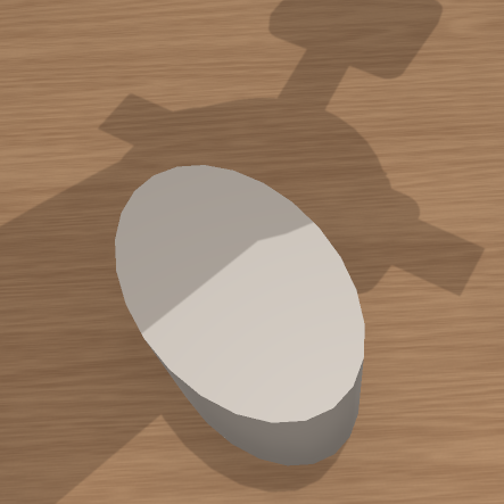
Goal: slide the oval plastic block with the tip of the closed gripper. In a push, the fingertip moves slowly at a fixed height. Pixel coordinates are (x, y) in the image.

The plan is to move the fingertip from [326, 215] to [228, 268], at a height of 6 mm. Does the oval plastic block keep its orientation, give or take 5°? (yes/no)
no

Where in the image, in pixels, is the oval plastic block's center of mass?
[246, 319]
